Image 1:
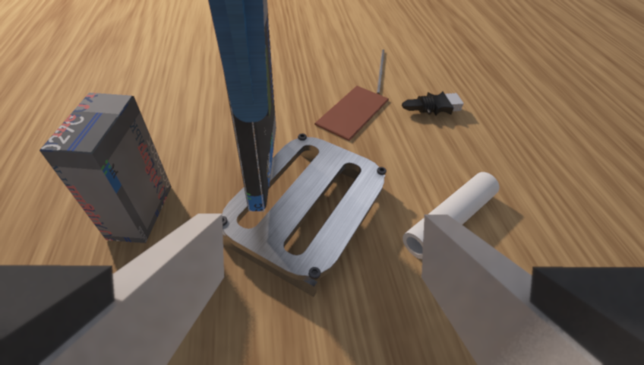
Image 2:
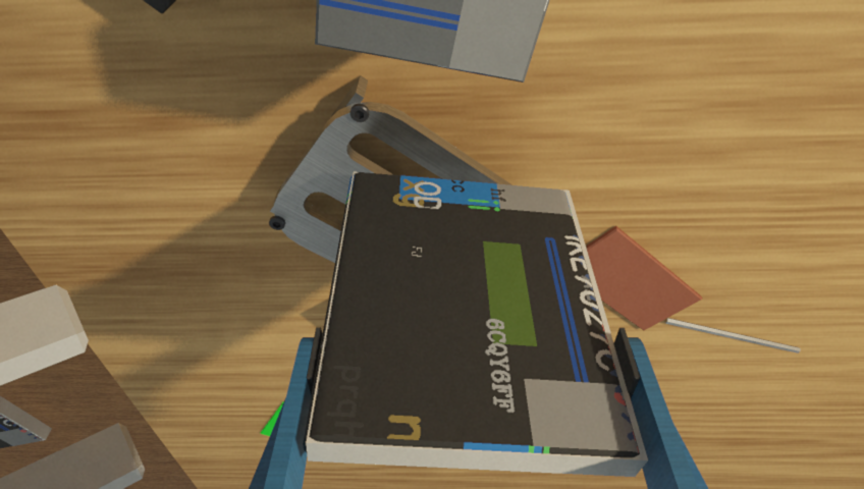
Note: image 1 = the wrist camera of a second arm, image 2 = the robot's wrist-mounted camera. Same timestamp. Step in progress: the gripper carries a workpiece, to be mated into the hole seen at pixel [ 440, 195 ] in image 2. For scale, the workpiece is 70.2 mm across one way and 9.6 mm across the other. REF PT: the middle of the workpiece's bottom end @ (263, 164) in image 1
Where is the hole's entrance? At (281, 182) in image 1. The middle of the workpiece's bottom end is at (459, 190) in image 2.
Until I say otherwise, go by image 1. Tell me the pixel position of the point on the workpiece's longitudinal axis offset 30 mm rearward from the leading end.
(258, 122)
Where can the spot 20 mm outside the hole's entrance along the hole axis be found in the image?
(279, 157)
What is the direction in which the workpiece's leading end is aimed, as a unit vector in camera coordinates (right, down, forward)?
[-0.04, 0.69, 0.72]
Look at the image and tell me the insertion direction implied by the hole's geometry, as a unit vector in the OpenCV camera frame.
[-0.04, 0.68, 0.74]
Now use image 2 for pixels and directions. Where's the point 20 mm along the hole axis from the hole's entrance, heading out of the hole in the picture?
(439, 234)
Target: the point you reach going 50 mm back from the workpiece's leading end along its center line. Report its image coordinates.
(466, 309)
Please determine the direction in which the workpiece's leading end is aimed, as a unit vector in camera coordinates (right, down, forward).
[0.00, -0.68, 0.73]
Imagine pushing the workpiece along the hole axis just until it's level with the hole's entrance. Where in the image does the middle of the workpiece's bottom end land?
(459, 173)
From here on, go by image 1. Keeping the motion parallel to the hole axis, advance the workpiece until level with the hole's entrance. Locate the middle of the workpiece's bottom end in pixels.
(264, 175)
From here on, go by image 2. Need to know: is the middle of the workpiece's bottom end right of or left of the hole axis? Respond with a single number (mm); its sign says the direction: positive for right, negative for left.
6.4
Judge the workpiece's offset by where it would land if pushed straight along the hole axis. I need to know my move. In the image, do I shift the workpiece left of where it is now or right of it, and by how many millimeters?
Left of it, 6.4 mm
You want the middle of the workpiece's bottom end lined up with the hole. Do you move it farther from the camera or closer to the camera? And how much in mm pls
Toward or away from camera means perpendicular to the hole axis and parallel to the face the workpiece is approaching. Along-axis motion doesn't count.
farther, 9.4 mm
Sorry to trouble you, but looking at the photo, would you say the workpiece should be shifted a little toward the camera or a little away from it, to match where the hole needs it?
away
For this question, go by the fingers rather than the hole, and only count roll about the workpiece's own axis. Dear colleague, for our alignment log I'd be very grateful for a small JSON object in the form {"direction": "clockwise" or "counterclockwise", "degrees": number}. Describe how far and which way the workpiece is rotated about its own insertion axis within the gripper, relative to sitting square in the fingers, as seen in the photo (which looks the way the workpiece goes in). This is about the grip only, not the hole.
{"direction": "clockwise", "degrees": 6}
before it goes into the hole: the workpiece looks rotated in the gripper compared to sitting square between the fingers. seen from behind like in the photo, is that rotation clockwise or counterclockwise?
clockwise
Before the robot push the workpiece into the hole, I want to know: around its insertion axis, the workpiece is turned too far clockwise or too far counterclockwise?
Too far counterclockwise
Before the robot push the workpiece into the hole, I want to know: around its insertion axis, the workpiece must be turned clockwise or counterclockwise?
Clockwise
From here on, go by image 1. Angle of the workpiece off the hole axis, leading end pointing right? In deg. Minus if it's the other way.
0
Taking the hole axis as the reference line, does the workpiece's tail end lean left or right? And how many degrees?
0°
